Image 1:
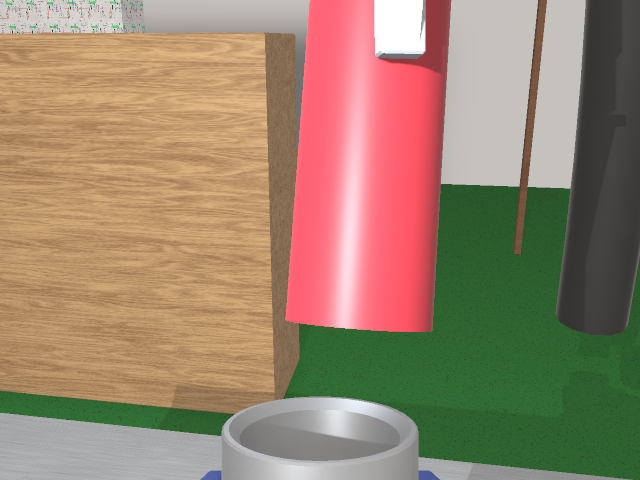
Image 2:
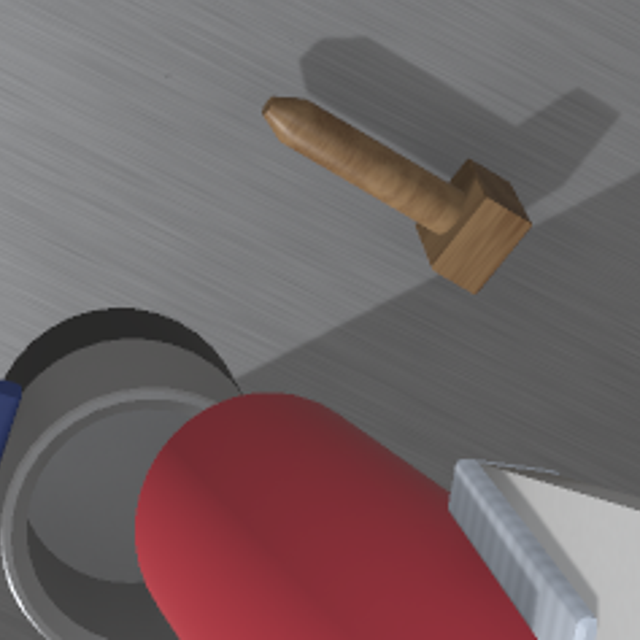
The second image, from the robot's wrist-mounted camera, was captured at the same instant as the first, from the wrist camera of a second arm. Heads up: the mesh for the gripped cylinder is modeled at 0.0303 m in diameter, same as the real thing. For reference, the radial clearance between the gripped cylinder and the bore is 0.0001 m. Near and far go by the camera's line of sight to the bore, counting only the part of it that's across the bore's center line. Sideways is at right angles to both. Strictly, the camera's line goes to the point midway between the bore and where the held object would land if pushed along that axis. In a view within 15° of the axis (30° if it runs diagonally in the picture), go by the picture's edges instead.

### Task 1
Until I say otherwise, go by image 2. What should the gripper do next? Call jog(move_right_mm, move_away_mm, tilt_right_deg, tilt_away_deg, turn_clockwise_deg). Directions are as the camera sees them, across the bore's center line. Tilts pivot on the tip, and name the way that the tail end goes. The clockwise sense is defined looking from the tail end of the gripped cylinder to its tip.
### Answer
jog(-13.1, 3.5, -7, 3, 0)
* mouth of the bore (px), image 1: (320, 424)
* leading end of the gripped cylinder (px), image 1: (358, 324)
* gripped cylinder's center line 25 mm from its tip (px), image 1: (366, 205)
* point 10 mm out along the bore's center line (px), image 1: (320, 372)
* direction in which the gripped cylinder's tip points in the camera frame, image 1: [-0.07, 0.99, -0.07]
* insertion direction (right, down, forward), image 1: [0.00, 1.00, 0.04]
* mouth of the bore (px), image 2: (149, 534)
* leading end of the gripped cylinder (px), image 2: (264, 524)
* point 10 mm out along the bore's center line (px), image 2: (160, 568)
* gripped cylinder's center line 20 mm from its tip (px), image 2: (322, 584)
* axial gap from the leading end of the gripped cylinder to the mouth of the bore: 17.2 mm
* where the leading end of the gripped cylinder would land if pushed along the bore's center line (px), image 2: (237, 469)
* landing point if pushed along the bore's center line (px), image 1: (358, 406)

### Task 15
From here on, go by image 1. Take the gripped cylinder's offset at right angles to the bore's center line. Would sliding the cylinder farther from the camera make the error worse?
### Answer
Yes
